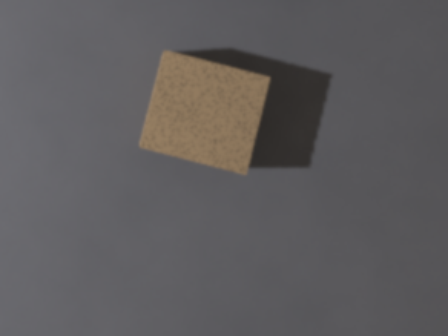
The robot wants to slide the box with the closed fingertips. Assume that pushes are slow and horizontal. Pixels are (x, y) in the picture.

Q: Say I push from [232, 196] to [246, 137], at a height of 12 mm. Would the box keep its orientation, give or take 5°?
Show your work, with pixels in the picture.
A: In the picture, it goes mostly up.
The center of mass is at [202, 111].
The push's line passes right of the center of mass.
Pushing up, right of the center of mass, turns it counterclockwise.
Answer: No
